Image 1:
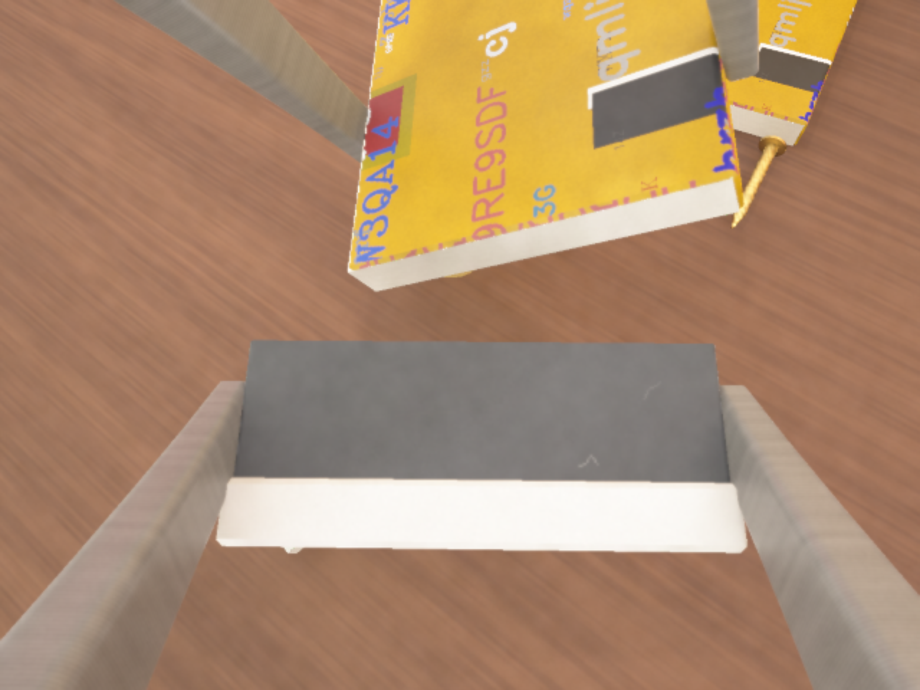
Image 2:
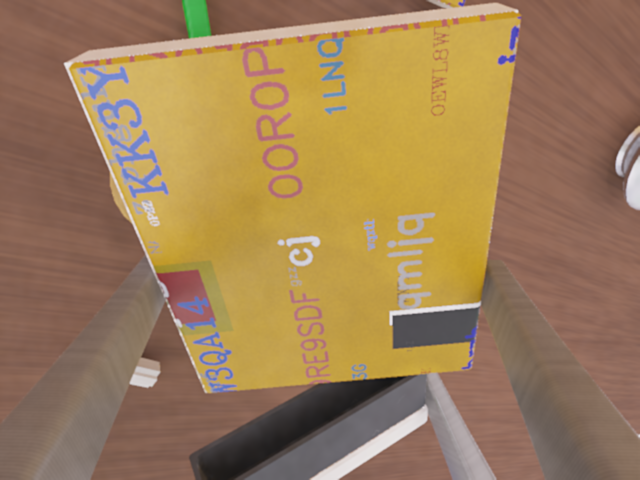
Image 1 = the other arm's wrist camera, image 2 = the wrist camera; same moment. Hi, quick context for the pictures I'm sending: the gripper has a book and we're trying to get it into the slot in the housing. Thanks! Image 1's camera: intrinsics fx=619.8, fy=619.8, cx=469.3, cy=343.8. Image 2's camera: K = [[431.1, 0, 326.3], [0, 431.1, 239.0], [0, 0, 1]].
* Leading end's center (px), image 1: (524, 244)
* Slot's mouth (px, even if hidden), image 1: (481, 355)
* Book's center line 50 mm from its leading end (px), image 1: (525, 65)
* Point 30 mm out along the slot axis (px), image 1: (481, 227)
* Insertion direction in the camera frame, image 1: [-0.01, 0.95, -0.31]
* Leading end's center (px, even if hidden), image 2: (336, 366)
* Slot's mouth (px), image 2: (315, 409)
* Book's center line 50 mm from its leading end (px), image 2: (320, 246)
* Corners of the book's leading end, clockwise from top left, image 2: (213, 364), (460, 341), (470, 369), (207, 392)
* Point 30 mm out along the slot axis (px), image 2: (305, 360)
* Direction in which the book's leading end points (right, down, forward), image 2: [0.10, 0.81, 0.57]
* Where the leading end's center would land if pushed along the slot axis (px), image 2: (341, 405)
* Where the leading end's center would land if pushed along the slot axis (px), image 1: (526, 350)

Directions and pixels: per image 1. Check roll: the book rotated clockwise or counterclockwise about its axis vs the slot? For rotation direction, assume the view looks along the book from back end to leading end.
Clockwise

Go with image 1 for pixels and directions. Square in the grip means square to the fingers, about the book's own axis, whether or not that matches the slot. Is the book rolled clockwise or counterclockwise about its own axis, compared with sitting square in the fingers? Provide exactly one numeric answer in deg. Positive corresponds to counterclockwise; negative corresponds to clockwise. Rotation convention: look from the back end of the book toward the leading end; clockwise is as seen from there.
2

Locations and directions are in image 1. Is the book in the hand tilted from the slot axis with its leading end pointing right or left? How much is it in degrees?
Left, 1°

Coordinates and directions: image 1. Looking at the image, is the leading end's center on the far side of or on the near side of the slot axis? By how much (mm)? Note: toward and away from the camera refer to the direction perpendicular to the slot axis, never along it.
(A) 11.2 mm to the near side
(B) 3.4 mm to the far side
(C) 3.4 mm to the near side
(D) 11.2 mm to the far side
C

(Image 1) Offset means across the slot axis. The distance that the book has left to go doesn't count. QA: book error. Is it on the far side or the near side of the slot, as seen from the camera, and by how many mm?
Near side, 3.4 mm

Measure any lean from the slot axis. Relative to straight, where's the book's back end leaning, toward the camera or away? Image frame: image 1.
It's leaning away from the camera.

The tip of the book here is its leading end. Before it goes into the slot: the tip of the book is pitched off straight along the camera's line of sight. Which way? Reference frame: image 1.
Toward the lens
